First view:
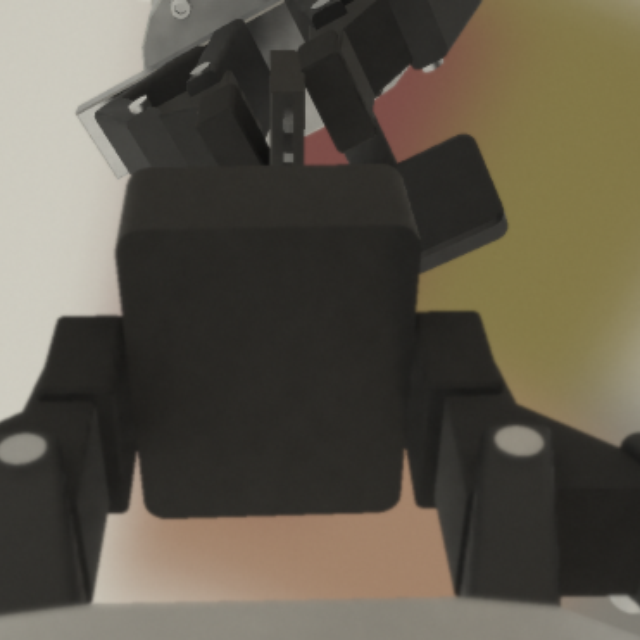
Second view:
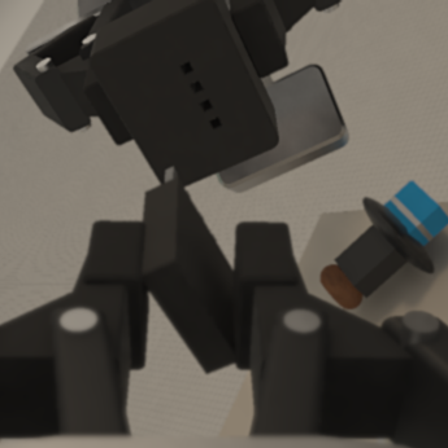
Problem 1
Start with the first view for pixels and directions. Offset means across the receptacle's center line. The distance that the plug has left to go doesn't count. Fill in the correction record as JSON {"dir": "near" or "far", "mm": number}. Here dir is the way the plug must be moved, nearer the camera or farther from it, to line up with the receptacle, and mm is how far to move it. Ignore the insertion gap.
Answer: {"dir": "near", "mm": 6.3}
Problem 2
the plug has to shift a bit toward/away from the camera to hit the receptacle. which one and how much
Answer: toward, 6.3 mm
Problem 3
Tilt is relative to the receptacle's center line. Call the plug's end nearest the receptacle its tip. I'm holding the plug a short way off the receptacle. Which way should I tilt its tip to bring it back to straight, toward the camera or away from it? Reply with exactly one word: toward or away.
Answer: away
